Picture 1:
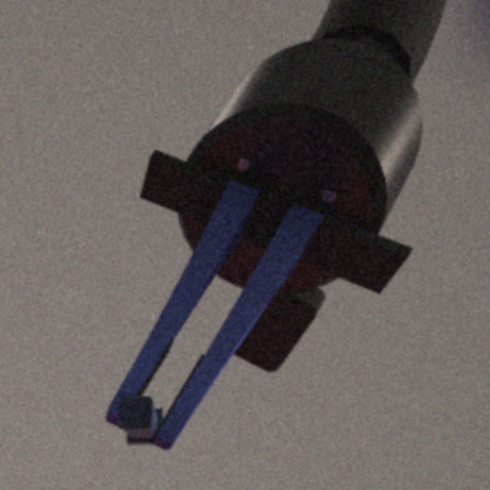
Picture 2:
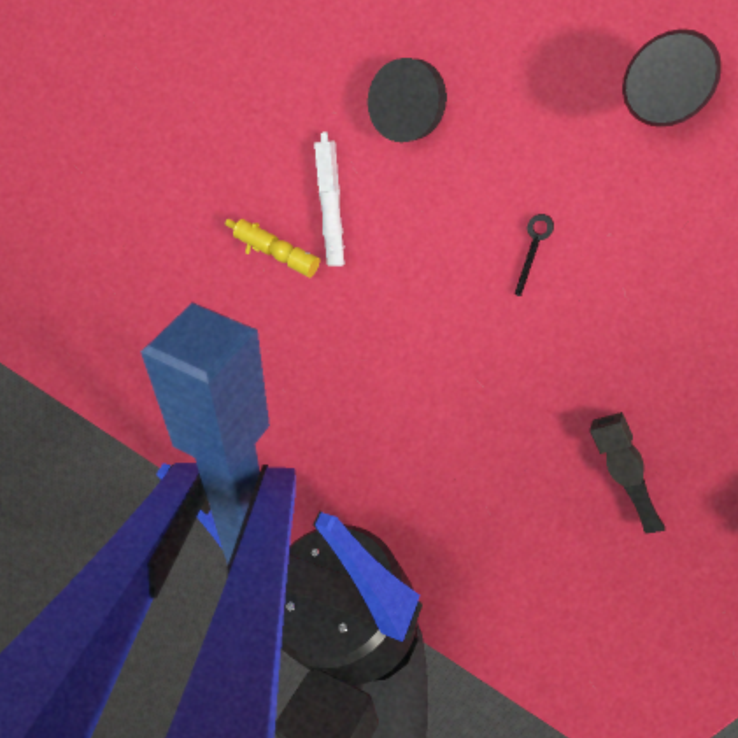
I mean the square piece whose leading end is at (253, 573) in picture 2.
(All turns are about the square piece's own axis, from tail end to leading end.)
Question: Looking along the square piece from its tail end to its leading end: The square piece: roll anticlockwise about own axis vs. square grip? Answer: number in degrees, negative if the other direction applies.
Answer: -27
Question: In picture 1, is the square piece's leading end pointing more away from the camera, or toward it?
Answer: Toward
